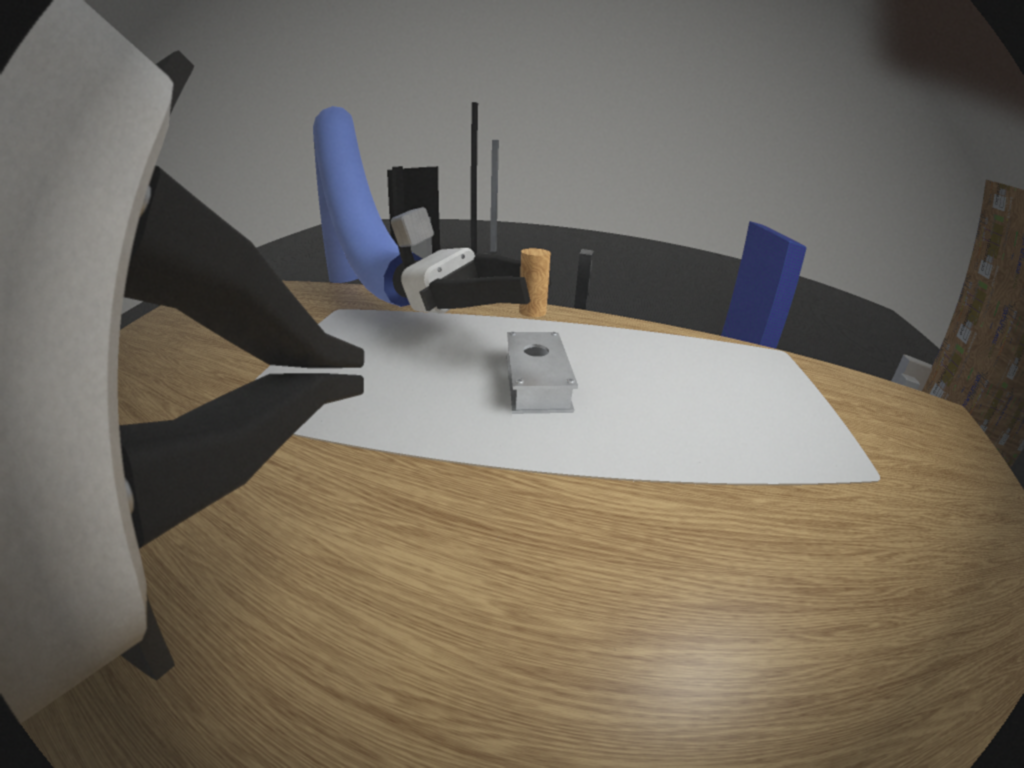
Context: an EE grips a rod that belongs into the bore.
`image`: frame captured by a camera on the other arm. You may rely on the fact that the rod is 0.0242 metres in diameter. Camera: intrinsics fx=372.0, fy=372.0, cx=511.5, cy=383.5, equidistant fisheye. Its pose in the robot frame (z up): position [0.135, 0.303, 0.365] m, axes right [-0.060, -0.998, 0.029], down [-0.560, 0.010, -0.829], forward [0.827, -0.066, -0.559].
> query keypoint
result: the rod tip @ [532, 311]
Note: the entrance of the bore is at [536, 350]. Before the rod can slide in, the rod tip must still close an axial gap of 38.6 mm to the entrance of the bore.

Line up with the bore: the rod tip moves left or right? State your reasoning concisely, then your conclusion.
Tip at [532, 311], bore at [536, 350]
Gap along the axis ≈ 38.6 mm
Pushed straight in, it lands at [530, 349]
Its miss has a component of 5.8 px left
Scale that way ≈ 1.07 px/mm
Offset = 5.8 / 1.07 = 5.4 mm
=> Right

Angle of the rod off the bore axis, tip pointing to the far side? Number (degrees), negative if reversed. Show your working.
If it were straight, the rod would be seen about 67° from end-on
It's seen about 67° from end-on
Its top leans 67 - 67 = 0°
=> 0

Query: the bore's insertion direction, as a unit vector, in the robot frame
[0.00, 0.00, -1.00]

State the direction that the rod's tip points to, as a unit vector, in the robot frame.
[0.00, 0.00, -1.00]

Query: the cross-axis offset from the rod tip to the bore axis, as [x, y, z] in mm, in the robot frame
[-0.7, -5.4, 0.0]
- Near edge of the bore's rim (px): [535, 356]
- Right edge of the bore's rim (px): [549, 351]
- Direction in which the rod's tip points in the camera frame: [-0.03, 0.83, 0.56]
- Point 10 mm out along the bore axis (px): [536, 340]
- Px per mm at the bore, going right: 1.1
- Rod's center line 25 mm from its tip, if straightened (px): [534, 285]
